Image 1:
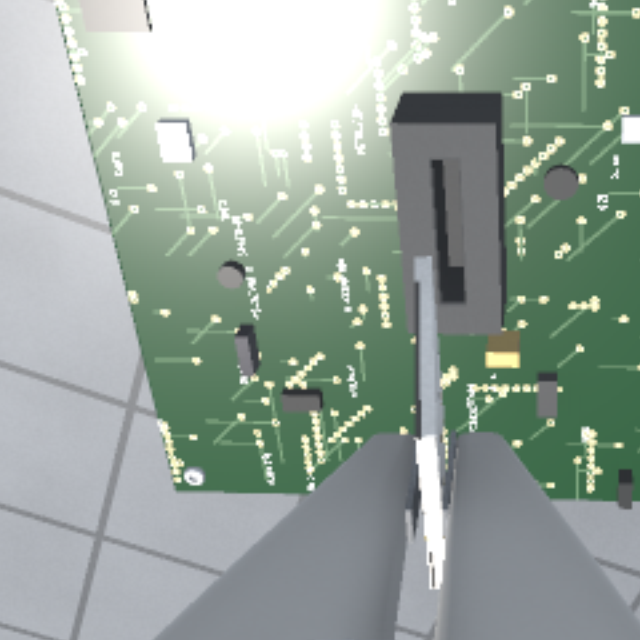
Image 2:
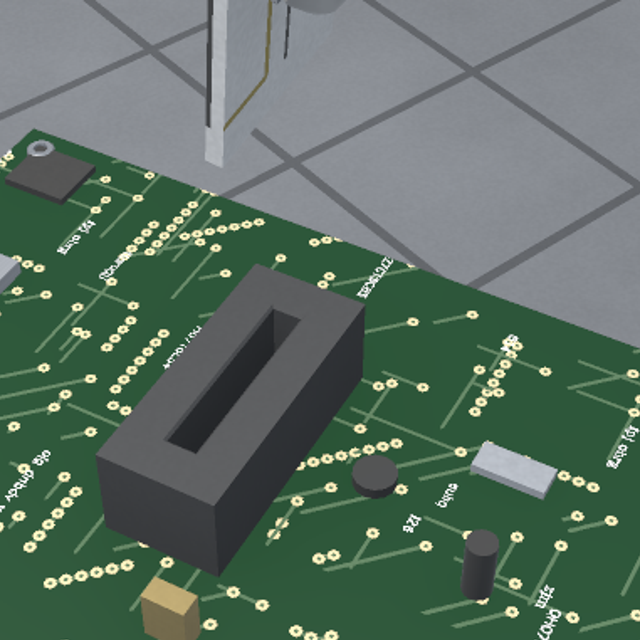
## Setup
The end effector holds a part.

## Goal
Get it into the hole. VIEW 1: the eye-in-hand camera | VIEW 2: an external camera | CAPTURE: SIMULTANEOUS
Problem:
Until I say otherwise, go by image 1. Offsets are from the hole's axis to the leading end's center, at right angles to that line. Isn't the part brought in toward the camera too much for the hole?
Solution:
Yes

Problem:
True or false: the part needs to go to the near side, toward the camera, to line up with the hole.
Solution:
False

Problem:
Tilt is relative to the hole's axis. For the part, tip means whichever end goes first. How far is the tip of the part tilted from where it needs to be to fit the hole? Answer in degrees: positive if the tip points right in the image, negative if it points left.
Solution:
-9°

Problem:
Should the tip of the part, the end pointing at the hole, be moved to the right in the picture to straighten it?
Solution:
Yes

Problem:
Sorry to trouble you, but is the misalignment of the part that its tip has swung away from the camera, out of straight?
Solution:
No

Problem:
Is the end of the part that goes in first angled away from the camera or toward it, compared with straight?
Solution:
toward
